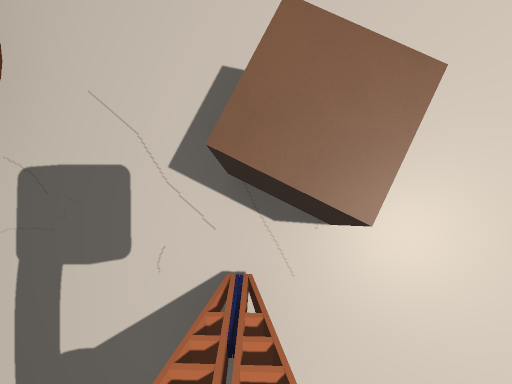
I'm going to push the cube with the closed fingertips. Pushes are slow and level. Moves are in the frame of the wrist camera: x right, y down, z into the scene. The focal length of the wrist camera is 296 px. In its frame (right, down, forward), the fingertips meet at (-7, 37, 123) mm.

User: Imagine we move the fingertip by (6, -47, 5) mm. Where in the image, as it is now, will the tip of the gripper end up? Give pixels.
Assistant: (255, 167)

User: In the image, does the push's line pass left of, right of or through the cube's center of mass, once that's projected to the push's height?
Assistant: Left of it

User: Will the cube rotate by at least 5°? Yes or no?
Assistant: Yes

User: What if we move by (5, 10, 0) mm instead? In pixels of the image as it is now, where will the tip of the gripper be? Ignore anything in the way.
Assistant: (252, 303)

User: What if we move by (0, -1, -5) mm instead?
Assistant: (238, 282)
